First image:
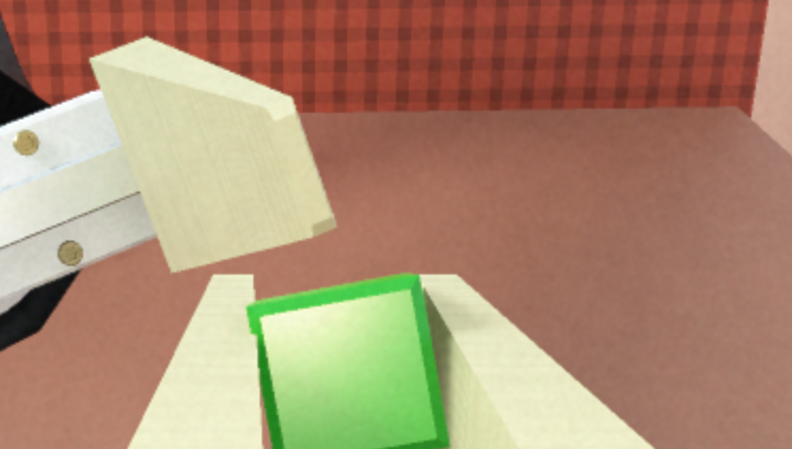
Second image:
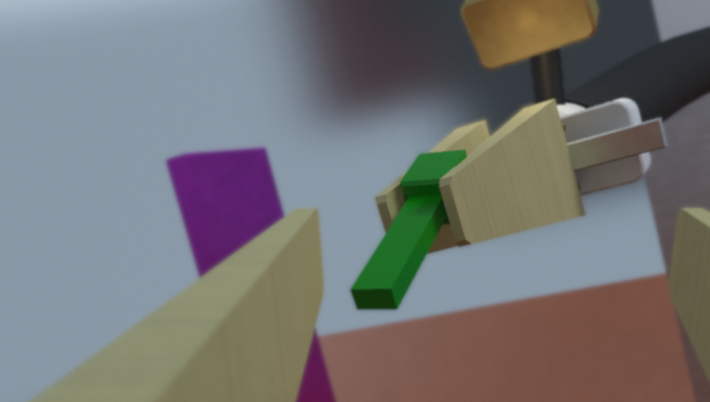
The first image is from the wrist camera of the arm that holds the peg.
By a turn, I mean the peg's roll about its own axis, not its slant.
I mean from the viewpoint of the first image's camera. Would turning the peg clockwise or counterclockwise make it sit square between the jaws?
Clockwise
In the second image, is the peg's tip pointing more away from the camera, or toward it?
Toward
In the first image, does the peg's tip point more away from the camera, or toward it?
Away
